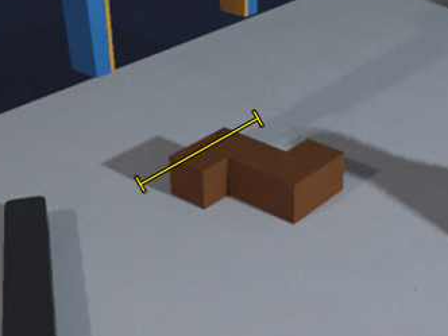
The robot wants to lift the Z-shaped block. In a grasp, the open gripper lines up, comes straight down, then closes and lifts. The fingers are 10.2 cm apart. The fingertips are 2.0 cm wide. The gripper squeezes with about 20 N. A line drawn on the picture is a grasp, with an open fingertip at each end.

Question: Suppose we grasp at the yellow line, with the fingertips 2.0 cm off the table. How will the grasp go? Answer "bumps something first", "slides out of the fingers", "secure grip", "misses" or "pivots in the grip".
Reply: secure grip
